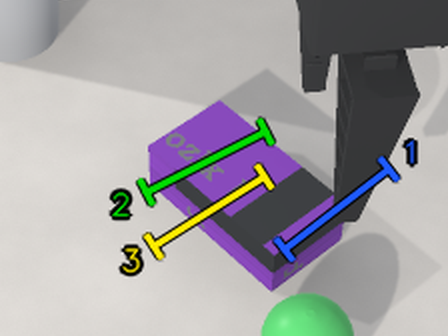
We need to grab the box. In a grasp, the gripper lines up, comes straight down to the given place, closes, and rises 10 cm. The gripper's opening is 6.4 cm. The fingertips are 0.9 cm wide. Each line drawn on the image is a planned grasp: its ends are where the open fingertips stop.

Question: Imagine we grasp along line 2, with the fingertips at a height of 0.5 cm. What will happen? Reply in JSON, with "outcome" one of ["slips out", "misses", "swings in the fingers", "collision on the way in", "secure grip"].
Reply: {"outcome": "secure grip"}
